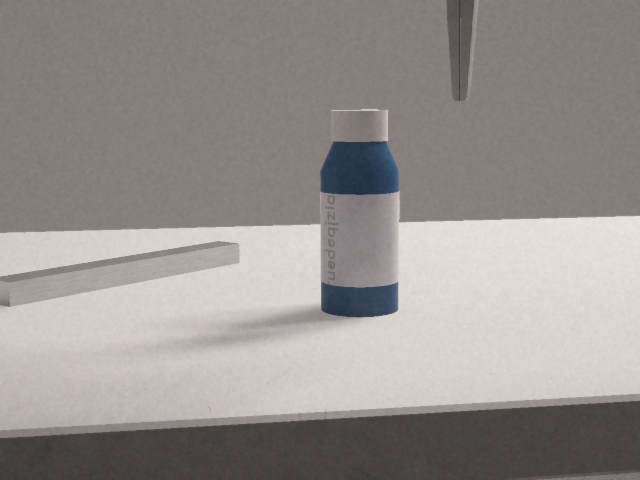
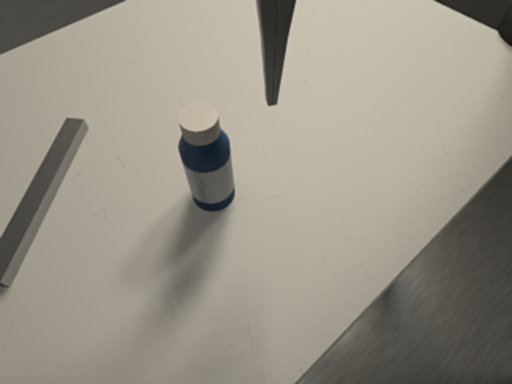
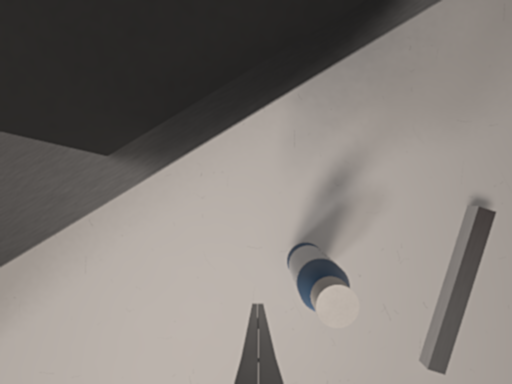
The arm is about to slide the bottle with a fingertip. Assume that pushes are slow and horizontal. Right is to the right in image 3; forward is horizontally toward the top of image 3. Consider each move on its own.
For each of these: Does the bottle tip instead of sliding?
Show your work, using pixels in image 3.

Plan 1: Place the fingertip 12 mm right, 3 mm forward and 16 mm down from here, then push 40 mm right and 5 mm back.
Center of mass: [316, 276]
Path: [275, 291] to [332, 299]
The push is 89 mm up, and the edge of the base is 20 mm past the center of mass.
Tipping takes table friction over about 0.2, and most tables have more.
Answer: Yes

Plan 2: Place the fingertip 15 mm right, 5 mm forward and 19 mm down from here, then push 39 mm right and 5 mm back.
Center of mass: [316, 276]
Path: [279, 287] to [334, 294]
The push is 87 mm up, and the edge of the base is 20 mm past the center of mass.
Tipping takes table friction over about 0.2, and most tables have more.
Answer: Yes
